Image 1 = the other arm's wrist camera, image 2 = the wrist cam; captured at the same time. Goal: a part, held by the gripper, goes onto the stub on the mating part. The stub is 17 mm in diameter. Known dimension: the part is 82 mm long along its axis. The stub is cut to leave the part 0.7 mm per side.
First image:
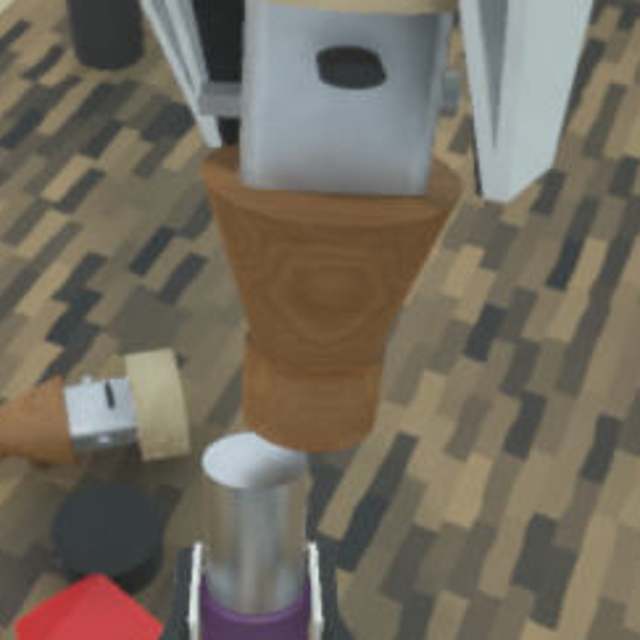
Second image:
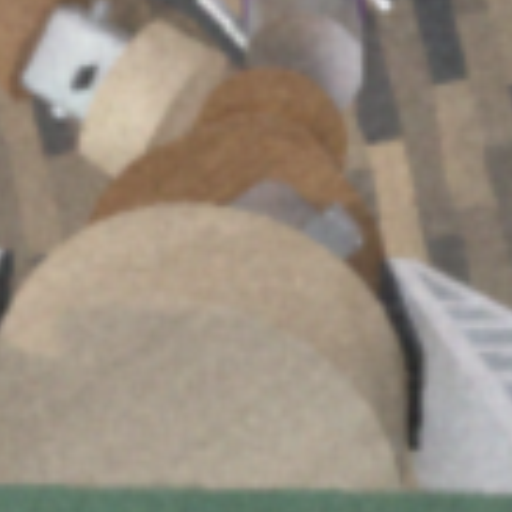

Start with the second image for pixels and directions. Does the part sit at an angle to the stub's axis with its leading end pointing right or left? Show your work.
Leading end at (270, 138)
50 mm back along its center line: (220, 319)
If it were straight, that would be at (259, 331)
The difference has a component of 39.0 px left
At about 9.2 px/mm, that's 39.0 / 9.2 = 4.2 mm
Its back end leans asin(4.2 / 50) = 5° that way, so its leading end points right
Final answer: Right
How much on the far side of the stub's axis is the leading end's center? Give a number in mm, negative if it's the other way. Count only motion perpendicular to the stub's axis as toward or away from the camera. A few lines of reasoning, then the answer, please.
The second image: leading end at (270, 138), stub at (302, 68)
The first image: leading end at (308, 414), stub at (255, 459)
Let g be the gap along the axis, d the offset away from the second image's camera, and s the offset to the right in the second image
s ≈ -4.1 mm
In the second image it looks 9.9 mm out along the axis: 0.38 g + 0.93 d + 0.02 s = 9.9
In the first image it looks 7.3 mm out along the axis: 0.84 g + 0.39 d + 0.37 s = 7.3
Solving: g = 6.8 mm, d = 8.0 mm
Final answer: 8.0
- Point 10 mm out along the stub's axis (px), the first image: (255, 405)
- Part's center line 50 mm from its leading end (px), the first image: (339, 93)
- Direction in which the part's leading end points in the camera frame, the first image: [-0.05, 0.80, 0.60]
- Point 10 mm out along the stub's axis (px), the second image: (302, 96)
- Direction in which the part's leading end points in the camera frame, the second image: [0.09, -0.33, 0.94]
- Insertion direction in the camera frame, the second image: [0.01, -0.36, 0.93]
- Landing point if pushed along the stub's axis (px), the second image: (272, 119)
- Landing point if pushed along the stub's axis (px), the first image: (307, 449)
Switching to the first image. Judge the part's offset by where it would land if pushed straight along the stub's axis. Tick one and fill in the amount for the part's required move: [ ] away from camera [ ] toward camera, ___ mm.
Toward camera, 3.3 mm
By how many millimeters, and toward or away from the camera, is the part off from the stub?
3.3 mm away from the camera.
